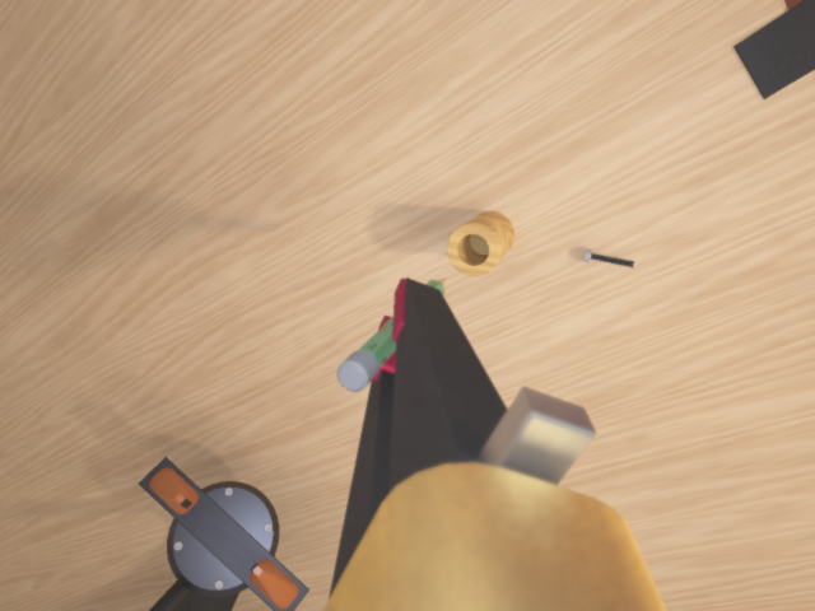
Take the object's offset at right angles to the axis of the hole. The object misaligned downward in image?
Yes
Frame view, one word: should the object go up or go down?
up
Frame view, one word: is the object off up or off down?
down
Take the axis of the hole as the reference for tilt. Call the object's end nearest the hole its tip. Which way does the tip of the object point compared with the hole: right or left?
Left
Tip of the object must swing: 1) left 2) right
2
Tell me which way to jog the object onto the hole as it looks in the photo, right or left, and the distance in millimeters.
Right, 3 millimeters
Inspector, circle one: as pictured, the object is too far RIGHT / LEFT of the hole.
Left
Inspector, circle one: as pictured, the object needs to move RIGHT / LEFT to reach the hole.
Right
